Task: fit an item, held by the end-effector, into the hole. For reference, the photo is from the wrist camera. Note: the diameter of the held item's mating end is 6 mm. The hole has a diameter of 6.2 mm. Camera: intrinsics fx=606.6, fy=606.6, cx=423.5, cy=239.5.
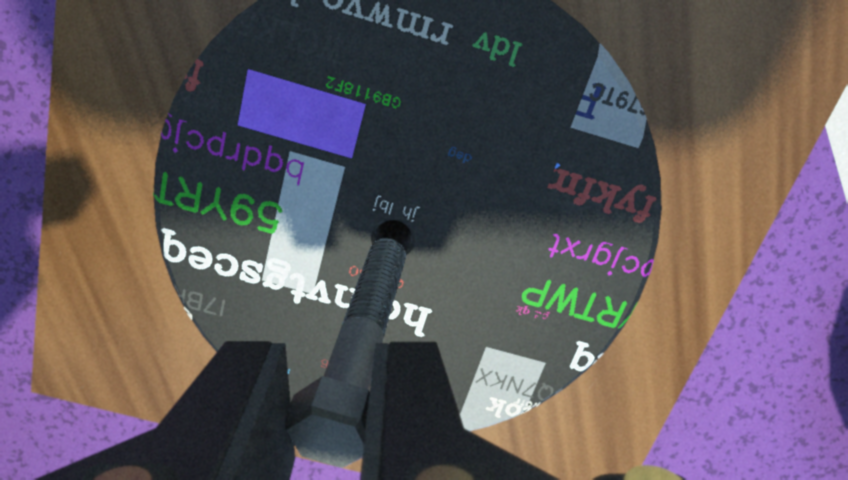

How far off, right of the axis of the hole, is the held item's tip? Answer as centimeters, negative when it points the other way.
-0.04
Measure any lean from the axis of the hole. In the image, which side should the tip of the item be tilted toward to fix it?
Left
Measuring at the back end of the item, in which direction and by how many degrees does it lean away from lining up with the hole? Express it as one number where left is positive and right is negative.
+4°
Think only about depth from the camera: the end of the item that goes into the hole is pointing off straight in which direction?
Toward the camera
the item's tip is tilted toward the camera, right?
yes
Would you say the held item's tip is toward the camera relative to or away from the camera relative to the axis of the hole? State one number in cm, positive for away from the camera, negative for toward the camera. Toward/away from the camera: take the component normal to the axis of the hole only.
0.06
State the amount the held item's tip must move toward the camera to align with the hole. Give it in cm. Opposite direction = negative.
0.06
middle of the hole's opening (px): (393, 238)
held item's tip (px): (387, 252)
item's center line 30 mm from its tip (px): (338, 406)
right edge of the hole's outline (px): (411, 242)
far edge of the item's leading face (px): (385, 267)
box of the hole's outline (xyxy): [374, 221, 411, 256]
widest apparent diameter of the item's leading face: 37 px
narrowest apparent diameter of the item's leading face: 29 px
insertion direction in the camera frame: [0.02, -0.37, 0.93]
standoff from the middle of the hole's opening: 0.49 cm
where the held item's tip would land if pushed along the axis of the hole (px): (390, 241)
